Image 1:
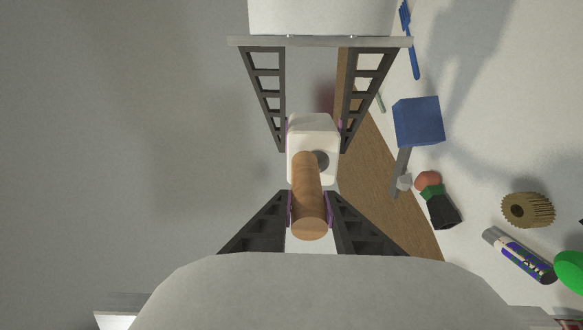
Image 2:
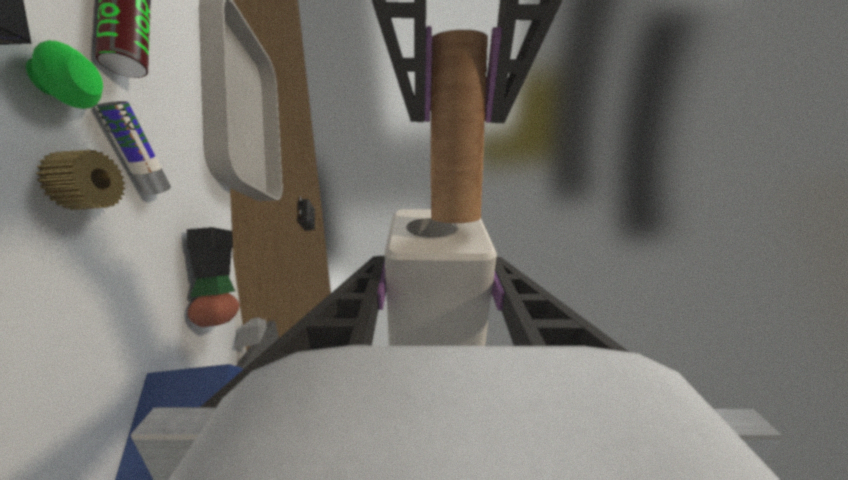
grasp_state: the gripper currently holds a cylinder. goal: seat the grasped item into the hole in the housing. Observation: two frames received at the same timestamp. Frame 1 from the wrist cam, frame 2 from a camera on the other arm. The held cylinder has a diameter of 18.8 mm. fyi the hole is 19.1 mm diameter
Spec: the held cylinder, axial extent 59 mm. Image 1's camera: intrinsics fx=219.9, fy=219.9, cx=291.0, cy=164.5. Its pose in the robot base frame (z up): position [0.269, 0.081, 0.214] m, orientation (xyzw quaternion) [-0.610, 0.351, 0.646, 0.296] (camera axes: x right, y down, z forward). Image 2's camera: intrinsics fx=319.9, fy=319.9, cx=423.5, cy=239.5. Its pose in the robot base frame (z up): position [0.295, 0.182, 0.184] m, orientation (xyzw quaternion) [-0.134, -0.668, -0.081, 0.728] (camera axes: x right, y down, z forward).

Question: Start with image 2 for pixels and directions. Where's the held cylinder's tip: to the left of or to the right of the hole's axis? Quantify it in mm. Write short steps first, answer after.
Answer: Tip at (455, 217), hole at (429, 227)
Gap along the axis ≈ 5.3 mm
Pushed straight in, it lands at (454, 230)
Its miss has a component of 25.0 px to the right
Scale that way ≈ 2.56 px/mm
Offset = 25.0 / 2.56 = 9.8 mm
Answer: Right, 9.8 mm

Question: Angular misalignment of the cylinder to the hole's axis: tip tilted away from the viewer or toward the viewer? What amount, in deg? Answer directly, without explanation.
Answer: Toward, 8°

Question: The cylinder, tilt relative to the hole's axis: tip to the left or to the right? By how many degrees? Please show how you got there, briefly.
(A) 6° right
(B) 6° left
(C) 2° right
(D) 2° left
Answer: Tip at (455, 217)
50 mm back along its center line: (458, 71)
If it were straight, that would be at (464, 68)
The difference has a component of 5.5 px to the left
At about 3.11 px/mm, that's 5.5 / 3.11 = 1.8 mm
Its tail end leans asin(1.8 / 50) = 2° that way, so its tip points to the right
Answer: C

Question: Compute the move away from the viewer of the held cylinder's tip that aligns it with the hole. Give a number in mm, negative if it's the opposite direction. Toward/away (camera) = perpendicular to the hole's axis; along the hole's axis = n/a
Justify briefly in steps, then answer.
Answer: Image 2: tip at (455, 217), hole at (429, 227)
Image 1: tip at (304, 161), hole at (316, 162)
Let g be the gap along the axis, d the offset away from image 2's camera, and s the offset to the right in image 2
s ≈ 9.8 mm
In image 2 it looks 3.9 mm out along the axis: 0.92 g + 0.4 d - 0.02 s = 3.9
In image 1 it looks -1.8 mm out along the axis: 0.45 g + 0.86 d - 0.25 s = -1.8
Solving: g = 5.3 mm, d = -2.0 mm
Answer: 2.0
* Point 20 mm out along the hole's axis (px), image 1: (319, 175)
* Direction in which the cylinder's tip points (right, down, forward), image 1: [0.00, -0.58, 0.81]
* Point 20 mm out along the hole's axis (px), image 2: (431, 177)
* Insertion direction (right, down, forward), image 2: [-0.01, 0.90, 0.43]
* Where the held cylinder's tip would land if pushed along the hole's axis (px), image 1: (304, 158)

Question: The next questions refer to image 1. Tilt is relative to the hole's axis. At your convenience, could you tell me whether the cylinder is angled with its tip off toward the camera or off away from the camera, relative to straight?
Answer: Toward

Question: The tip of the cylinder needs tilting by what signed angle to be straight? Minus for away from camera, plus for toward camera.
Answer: -9°
